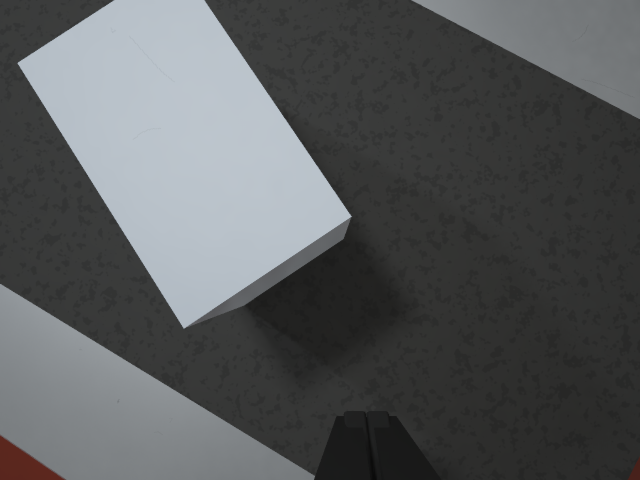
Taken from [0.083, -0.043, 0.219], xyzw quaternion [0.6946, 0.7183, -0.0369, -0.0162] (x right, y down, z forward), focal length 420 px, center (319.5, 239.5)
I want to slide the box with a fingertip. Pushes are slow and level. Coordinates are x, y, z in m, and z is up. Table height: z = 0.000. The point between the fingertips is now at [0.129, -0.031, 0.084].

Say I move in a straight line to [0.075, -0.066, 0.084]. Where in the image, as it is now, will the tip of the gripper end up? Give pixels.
[262, 247]

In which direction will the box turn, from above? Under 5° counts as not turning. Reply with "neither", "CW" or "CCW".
neither
